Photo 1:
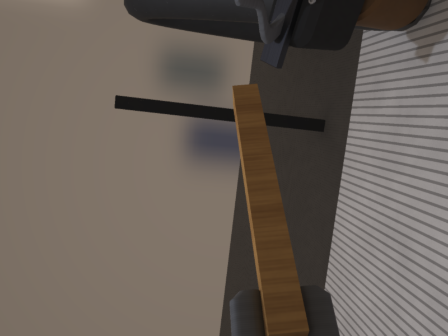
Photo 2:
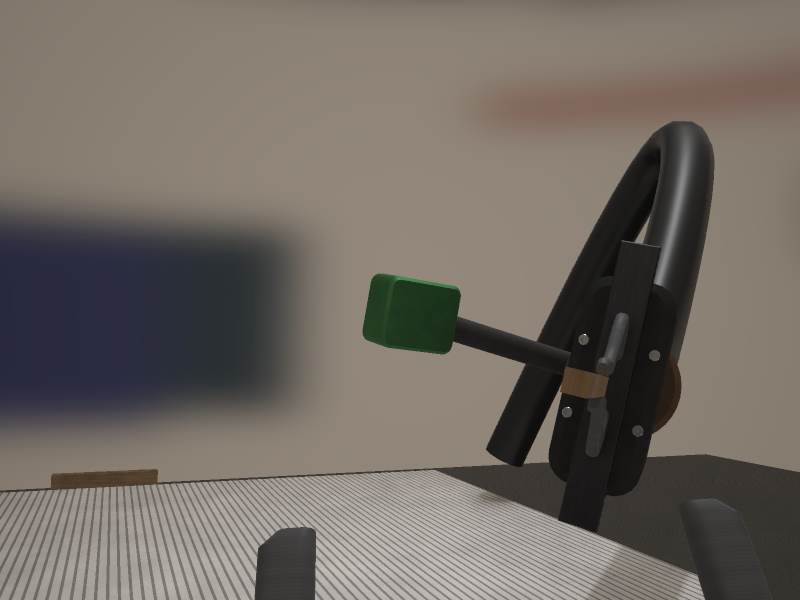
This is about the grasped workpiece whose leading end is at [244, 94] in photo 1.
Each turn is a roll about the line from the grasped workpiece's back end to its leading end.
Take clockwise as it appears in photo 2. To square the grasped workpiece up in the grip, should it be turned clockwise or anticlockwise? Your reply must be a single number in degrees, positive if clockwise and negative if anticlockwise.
0
